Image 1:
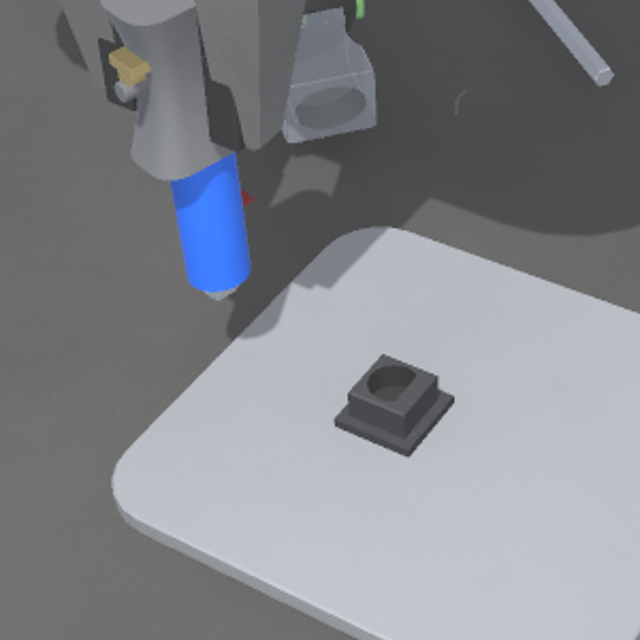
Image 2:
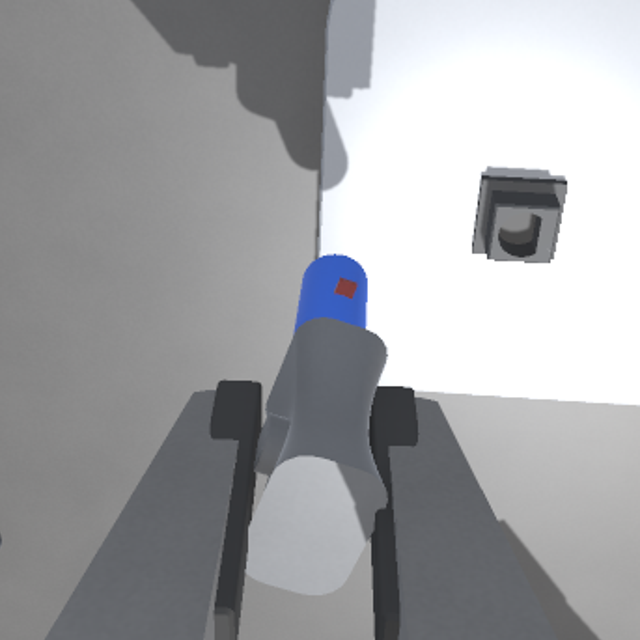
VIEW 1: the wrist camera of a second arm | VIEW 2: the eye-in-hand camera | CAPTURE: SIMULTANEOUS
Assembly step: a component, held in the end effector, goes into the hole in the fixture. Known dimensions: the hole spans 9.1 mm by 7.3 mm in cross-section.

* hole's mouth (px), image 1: (392, 383)
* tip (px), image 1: (222, 292)
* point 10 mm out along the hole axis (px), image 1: (390, 341)
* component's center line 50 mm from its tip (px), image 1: (183, 47)
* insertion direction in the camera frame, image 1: [0.07, 0.66, 0.75]
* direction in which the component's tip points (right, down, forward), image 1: [0.07, 0.66, 0.75]
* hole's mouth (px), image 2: (523, 235)
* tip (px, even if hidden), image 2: (336, 268)
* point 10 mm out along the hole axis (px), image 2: (531, 262)
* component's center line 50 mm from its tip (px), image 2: (316, 466)
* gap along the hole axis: 9.8 mm
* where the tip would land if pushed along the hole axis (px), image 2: (339, 242)
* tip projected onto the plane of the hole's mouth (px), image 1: (228, 333)
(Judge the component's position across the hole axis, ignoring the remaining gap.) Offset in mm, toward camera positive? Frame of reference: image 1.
-17.7 mm
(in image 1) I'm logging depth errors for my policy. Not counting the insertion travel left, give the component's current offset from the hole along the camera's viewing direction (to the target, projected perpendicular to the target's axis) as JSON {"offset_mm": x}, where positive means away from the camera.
{"offset_mm": 17.7}
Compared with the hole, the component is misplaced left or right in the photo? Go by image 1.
Left
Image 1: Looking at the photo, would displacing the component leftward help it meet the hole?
No
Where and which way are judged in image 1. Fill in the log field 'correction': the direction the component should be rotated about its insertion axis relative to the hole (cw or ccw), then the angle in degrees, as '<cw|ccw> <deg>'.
ccw 17
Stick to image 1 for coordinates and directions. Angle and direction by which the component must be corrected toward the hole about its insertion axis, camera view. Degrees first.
17° counterclockwise
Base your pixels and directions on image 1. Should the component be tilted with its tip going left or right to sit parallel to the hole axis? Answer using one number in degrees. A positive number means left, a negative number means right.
0
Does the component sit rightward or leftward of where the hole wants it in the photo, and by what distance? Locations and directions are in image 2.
Leftward, 33.6 mm
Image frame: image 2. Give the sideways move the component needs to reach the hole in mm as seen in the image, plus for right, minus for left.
+33.6 mm
